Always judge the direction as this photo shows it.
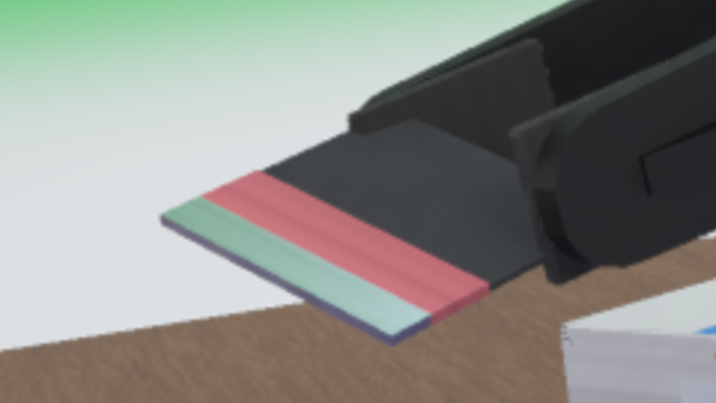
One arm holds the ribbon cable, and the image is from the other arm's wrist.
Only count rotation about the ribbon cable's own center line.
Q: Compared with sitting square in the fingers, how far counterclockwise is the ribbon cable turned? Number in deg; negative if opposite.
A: -19

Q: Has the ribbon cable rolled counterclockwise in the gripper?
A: no
